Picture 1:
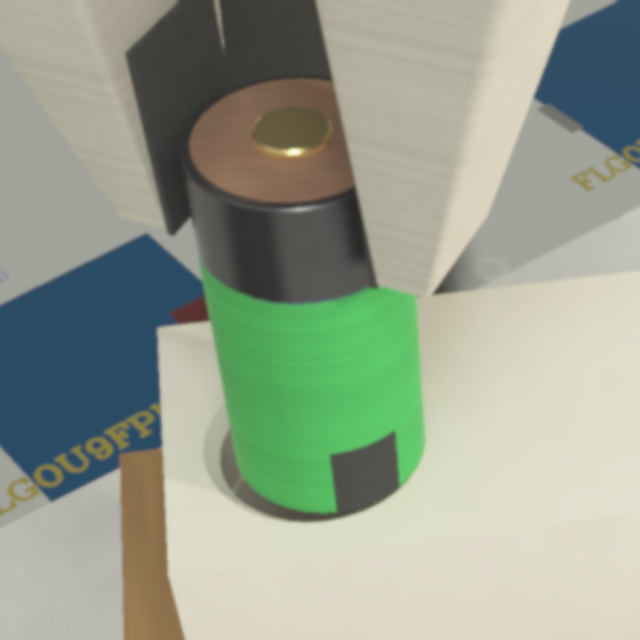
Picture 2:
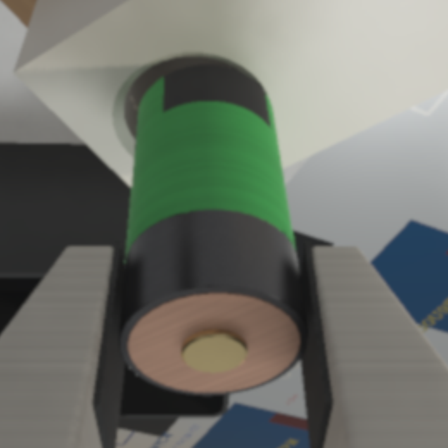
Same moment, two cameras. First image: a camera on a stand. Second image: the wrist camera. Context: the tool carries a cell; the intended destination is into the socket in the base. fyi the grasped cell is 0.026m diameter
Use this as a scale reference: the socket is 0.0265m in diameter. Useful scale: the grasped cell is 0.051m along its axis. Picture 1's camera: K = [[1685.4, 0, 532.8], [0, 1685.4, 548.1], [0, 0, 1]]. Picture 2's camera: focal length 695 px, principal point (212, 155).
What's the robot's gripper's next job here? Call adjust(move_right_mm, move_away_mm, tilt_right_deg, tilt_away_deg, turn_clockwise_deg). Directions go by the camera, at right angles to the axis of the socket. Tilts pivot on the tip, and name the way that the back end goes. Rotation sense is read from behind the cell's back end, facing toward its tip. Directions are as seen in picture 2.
adjust(-2.5, 0.0, 0, 0, 0)
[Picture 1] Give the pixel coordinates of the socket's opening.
(314, 440)
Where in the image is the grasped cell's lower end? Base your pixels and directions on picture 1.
(330, 443)
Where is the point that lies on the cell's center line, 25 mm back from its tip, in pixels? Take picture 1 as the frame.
(313, 304)
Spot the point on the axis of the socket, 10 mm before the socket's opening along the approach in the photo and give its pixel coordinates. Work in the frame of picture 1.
(306, 387)
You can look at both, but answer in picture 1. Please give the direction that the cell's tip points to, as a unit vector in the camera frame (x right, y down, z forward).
[0.00, 0.65, 0.76]
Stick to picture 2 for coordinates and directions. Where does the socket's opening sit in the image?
(192, 119)
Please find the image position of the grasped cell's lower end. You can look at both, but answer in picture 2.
(205, 120)
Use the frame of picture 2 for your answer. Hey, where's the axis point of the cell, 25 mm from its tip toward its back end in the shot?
(209, 215)
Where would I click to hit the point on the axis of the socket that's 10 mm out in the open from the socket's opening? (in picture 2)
(192, 154)
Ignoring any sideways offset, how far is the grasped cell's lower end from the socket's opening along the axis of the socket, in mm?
0.2 mm
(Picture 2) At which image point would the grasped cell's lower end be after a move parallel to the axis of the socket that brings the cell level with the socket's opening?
(205, 119)
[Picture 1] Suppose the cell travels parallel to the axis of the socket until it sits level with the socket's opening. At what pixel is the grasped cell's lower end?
(330, 445)
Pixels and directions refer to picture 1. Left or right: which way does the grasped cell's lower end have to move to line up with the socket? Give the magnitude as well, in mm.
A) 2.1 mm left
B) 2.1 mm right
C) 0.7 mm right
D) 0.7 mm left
A
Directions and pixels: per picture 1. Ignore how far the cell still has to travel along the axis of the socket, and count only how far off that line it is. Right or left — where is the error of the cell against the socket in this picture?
Right
